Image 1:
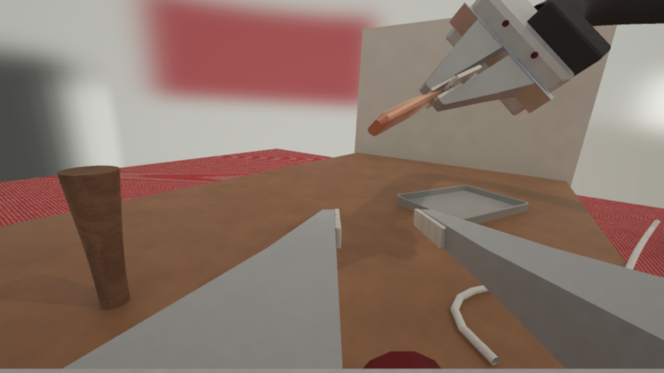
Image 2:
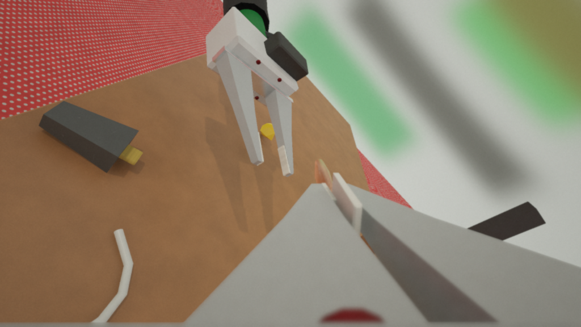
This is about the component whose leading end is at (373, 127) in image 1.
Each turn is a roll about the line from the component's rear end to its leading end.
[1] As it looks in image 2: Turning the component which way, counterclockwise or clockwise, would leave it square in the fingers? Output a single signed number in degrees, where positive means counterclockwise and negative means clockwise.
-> 0.7
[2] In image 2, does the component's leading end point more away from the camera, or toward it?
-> away
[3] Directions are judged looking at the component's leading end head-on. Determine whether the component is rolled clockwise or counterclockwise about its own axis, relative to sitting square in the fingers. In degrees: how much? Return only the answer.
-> 0.7 deg counterclockwise
